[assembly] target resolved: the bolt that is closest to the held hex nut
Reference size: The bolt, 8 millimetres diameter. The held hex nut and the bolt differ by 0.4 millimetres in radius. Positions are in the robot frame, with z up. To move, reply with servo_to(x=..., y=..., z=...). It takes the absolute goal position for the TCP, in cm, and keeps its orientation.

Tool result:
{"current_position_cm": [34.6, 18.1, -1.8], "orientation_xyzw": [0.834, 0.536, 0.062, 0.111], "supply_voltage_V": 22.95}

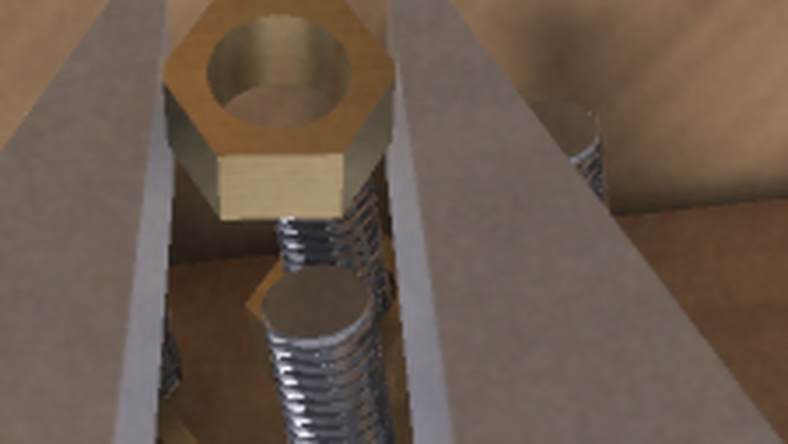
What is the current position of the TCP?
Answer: [34.6, 18.1, -1.8]
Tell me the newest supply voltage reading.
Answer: 22.95 V
